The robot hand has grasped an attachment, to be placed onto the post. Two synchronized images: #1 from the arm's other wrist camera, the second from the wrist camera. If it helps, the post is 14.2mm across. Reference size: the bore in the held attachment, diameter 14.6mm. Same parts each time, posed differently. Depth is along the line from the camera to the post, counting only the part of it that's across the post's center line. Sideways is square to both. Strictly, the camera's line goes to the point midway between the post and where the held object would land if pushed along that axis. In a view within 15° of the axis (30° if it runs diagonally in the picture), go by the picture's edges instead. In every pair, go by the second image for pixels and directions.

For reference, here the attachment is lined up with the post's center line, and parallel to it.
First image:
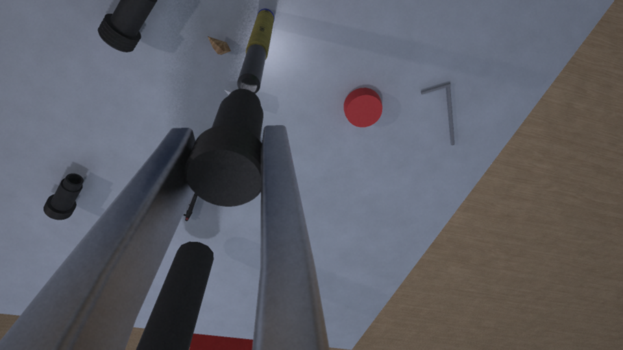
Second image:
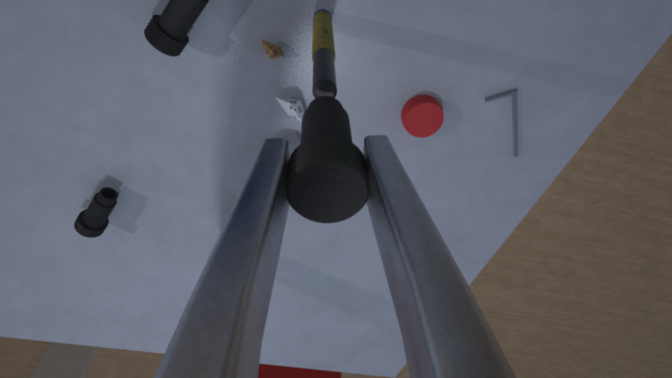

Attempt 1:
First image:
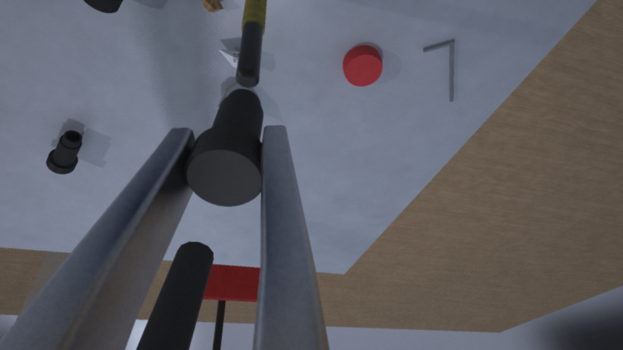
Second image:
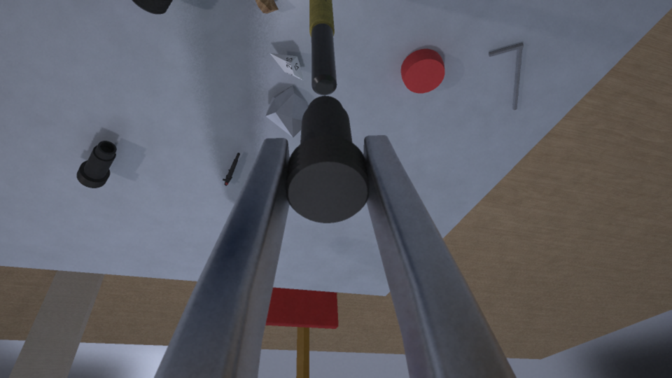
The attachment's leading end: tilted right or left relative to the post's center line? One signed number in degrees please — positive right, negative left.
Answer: 0
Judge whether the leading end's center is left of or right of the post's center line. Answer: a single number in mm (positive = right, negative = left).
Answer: 0.0
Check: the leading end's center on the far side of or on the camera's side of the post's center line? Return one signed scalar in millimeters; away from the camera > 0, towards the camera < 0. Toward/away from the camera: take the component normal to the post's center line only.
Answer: -1.7
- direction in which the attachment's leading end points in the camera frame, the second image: [-0.04, -0.62, 0.78]

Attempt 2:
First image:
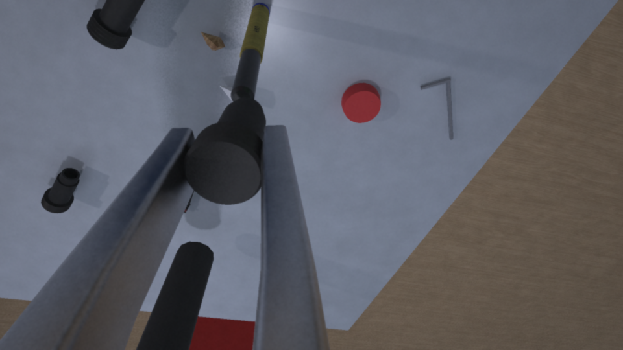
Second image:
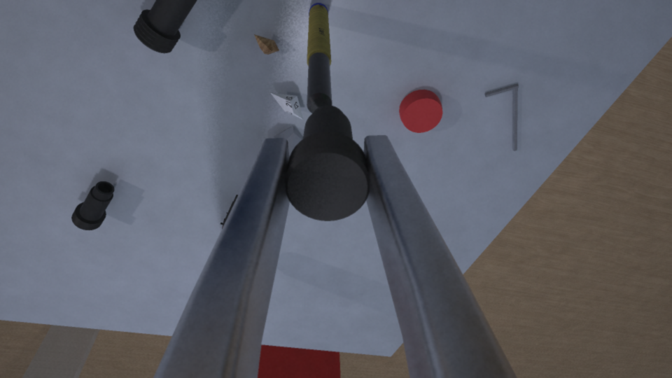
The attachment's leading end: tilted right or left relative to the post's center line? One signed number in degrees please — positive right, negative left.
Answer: 1
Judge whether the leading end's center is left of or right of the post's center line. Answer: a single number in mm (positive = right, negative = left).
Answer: 4.4
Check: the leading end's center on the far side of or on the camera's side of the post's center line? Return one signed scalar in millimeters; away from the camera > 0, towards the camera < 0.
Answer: 0.5
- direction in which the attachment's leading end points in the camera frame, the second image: [-0.02, -0.52, 0.85]

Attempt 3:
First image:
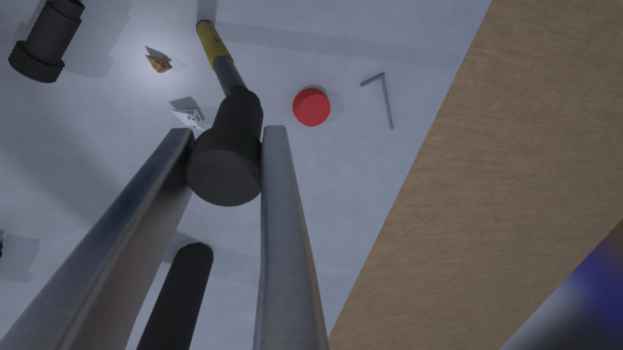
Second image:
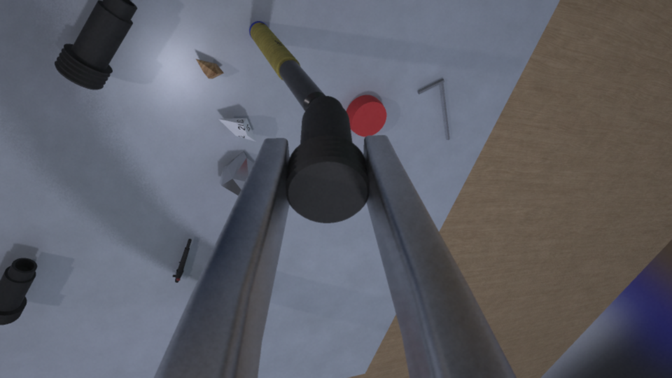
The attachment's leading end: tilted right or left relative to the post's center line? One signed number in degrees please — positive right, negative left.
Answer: 19
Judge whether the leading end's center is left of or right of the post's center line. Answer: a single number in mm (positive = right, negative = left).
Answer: 0.1
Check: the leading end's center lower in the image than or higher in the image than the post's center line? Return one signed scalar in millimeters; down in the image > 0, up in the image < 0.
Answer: -1.9
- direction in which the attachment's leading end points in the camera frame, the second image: [-0.04, -0.62, 0.78]

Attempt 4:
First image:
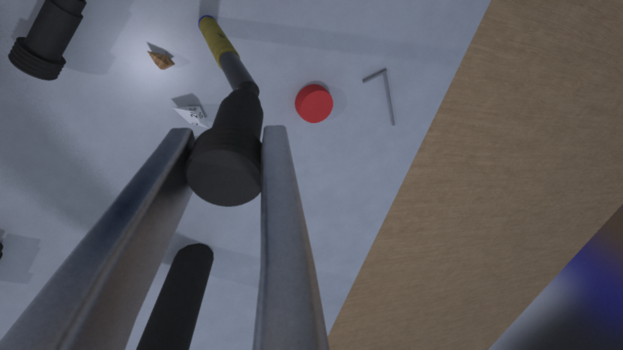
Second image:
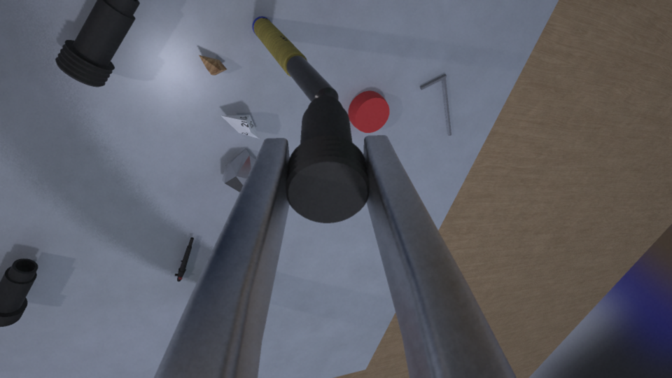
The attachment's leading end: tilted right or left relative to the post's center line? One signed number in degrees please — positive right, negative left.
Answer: 16
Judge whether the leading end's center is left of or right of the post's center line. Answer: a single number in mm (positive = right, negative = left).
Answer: -4.7
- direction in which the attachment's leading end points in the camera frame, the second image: [-0.04, -0.62, 0.78]

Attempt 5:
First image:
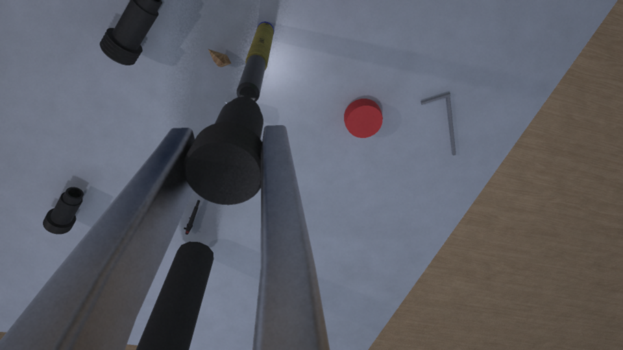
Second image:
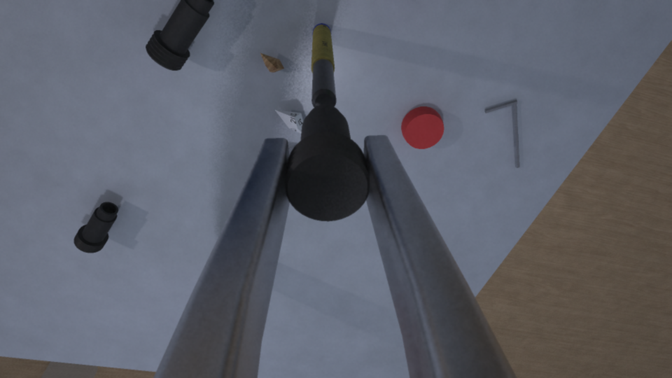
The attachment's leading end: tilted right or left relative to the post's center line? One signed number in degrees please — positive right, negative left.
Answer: 0
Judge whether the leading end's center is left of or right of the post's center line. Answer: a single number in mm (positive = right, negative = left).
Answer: 0.1
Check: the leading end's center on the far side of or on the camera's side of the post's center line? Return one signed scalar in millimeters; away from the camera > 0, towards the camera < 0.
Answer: 1.7
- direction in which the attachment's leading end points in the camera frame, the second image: [-0.04, -0.53, 0.85]
